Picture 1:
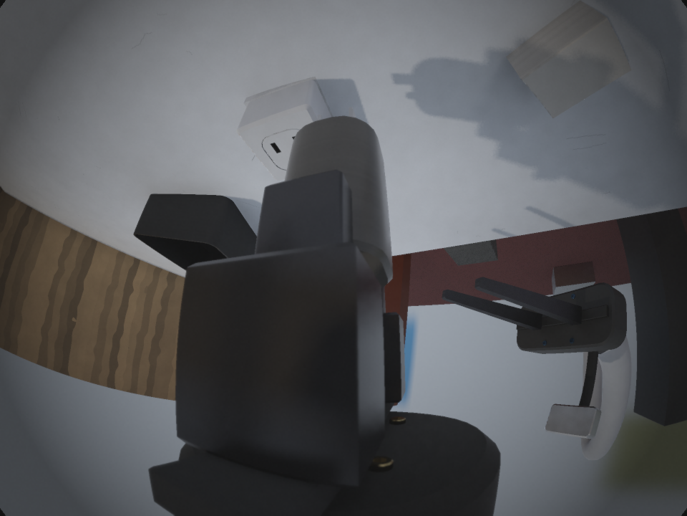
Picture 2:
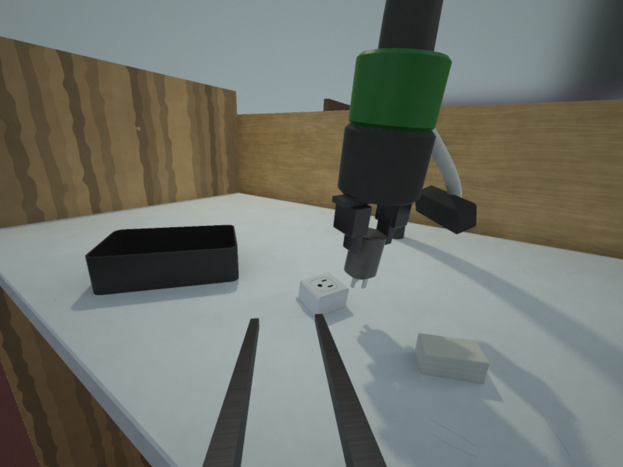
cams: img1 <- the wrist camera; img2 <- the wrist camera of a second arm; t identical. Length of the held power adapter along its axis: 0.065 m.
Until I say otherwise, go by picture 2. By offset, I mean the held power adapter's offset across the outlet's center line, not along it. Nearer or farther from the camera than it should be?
nearer

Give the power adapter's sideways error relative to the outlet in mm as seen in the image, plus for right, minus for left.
+36.8 mm

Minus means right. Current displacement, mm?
-36.8 mm

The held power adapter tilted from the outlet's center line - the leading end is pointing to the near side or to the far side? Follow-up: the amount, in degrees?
near side, 2°

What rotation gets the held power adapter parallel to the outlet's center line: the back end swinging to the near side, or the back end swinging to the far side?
near side

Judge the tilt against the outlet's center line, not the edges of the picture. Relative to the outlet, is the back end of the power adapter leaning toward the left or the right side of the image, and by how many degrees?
Toward the right side, 2 degrees
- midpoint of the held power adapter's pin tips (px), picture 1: (341, 126)
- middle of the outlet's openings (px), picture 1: (290, 151)
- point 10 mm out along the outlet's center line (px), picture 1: (288, 164)
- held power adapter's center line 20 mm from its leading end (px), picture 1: (339, 158)
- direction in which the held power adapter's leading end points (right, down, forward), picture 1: [0.02, -0.90, 0.43]
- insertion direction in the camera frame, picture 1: [0.01, -0.92, 0.39]
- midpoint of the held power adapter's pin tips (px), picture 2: (356, 285)
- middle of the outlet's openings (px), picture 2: (323, 284)
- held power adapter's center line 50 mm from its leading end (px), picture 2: (366, 246)
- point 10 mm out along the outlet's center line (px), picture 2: (325, 277)
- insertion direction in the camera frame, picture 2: [-0.11, 0.91, 0.41]
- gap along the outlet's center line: 14.1 mm
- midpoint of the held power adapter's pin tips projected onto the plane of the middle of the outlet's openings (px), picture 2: (354, 296)
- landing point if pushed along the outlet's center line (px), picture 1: (341, 107)

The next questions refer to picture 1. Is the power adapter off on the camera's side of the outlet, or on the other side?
the camera's side
